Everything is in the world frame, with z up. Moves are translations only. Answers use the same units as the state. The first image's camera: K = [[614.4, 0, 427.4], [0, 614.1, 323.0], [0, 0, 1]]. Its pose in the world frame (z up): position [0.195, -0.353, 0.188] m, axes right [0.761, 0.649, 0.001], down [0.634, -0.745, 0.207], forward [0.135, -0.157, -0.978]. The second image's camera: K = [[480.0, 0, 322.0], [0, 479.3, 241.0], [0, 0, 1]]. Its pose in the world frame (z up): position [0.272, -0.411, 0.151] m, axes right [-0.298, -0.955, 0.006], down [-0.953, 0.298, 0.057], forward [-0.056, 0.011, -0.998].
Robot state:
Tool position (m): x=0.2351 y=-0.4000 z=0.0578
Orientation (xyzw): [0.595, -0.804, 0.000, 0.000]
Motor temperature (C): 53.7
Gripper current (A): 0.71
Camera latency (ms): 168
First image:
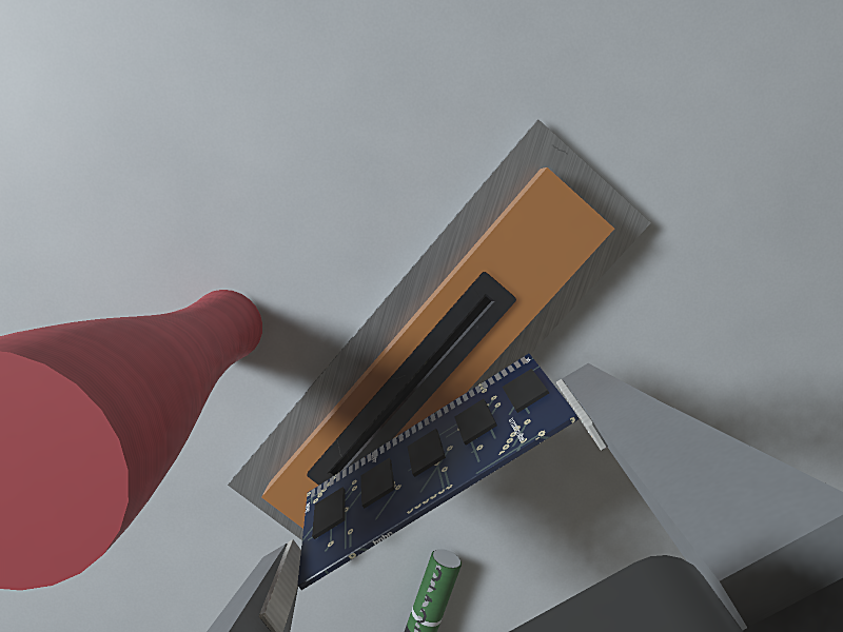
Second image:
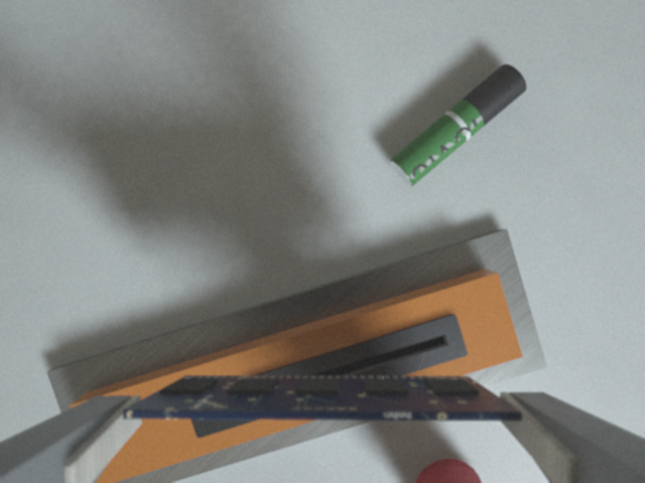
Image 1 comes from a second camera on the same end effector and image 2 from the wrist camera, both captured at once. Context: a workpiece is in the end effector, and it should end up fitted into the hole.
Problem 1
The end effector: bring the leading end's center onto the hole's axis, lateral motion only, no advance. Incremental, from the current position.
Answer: x=-0.0052 y=0.0013 z=0.0000
